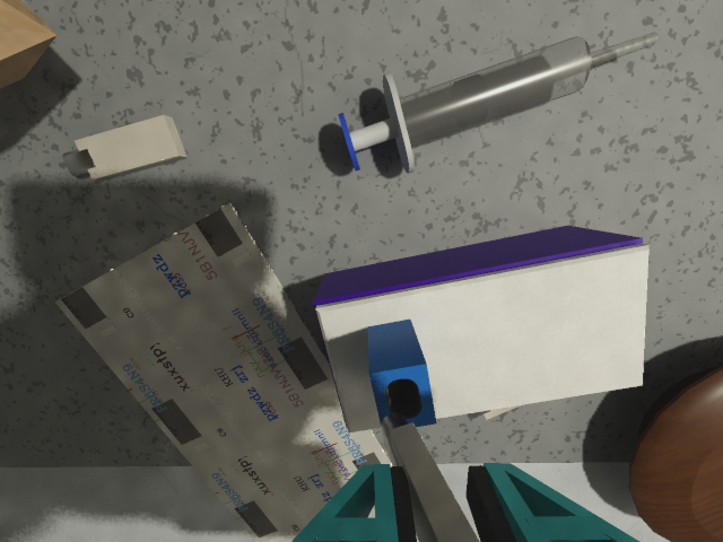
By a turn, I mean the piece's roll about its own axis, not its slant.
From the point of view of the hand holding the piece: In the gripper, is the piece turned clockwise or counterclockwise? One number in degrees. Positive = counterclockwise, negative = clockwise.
+7

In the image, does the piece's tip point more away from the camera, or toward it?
away

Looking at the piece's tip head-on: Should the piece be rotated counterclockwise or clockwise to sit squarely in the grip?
counterclockwise
